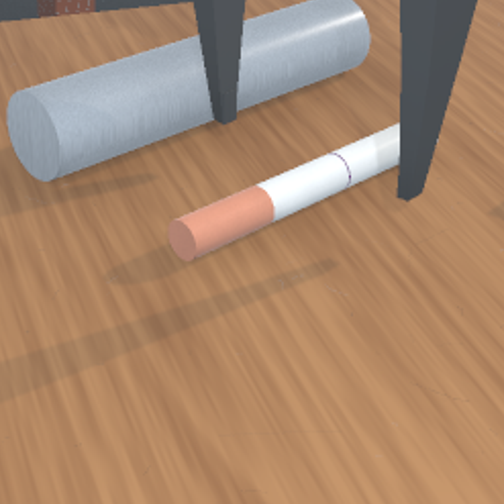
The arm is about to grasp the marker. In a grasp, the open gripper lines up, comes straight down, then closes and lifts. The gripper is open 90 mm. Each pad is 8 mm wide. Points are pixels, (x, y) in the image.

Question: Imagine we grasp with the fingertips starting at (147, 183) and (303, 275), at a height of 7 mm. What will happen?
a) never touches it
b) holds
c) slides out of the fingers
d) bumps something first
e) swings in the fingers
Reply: b
